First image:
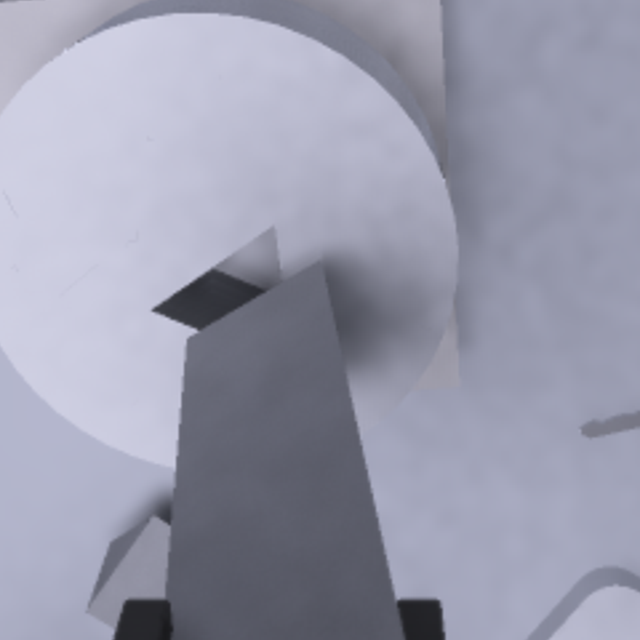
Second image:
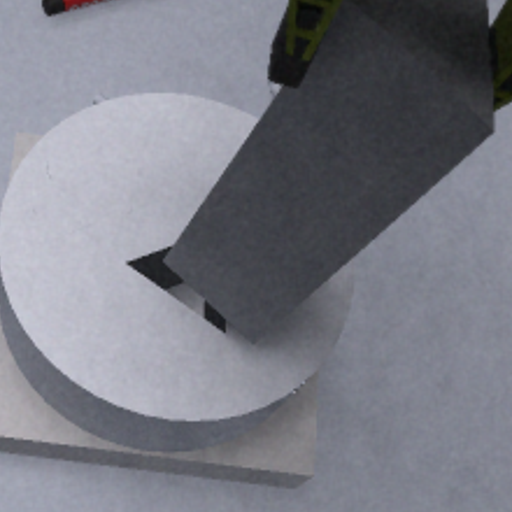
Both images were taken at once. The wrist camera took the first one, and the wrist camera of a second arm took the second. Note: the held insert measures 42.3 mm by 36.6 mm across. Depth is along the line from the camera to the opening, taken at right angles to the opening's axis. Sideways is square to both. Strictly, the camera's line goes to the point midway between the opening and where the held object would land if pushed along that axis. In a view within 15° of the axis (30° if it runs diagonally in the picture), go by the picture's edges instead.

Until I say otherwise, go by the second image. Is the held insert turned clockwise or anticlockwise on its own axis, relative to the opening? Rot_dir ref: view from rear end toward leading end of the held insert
clockwise
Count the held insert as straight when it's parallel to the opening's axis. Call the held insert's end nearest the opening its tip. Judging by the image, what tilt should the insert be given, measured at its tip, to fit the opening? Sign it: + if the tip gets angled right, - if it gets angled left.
6°
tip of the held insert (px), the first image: (277,334)
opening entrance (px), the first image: (239,303)
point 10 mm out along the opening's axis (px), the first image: (235,317)
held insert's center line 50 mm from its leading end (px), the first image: (286,427)
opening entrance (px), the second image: (194,272)
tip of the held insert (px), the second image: (228,280)
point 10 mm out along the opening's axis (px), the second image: (199,261)
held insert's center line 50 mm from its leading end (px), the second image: (282,219)
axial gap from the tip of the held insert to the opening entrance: 10.2 mm
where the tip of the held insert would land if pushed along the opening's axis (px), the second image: (222,291)
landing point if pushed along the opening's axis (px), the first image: (279,318)
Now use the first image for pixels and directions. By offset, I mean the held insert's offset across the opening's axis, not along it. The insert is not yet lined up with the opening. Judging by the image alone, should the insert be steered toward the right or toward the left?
Toward the left
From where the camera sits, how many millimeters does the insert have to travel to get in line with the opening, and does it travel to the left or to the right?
11.9 mm, to the left
